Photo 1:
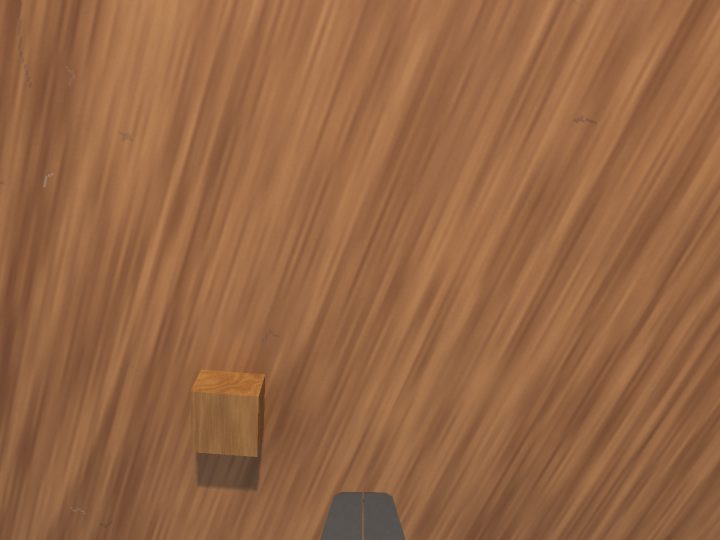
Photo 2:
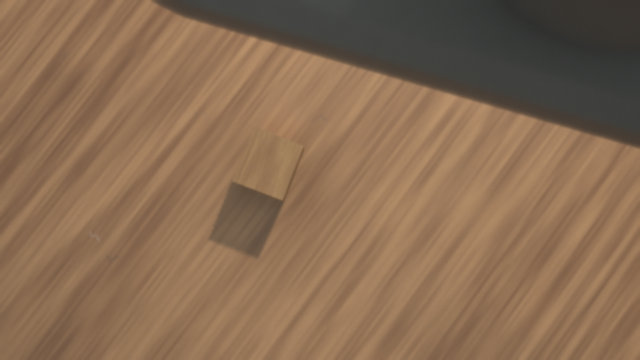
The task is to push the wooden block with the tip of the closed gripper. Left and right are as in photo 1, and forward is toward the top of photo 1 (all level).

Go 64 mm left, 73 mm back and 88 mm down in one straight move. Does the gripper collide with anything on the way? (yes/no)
no
